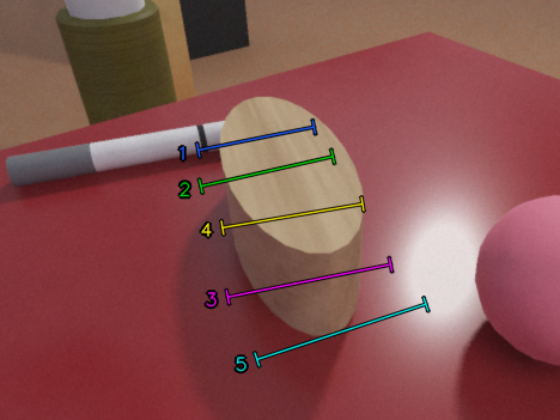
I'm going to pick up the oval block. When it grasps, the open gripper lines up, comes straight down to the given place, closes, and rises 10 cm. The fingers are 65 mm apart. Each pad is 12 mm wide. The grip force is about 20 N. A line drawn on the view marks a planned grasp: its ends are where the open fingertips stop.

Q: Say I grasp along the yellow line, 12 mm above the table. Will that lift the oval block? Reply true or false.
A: true
